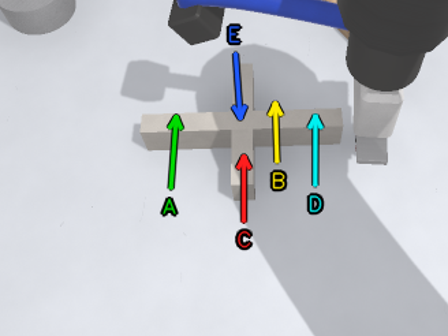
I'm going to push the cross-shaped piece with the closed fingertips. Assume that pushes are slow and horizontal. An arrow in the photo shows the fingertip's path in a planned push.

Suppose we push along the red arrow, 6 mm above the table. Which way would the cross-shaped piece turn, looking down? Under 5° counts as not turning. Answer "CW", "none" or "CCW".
none
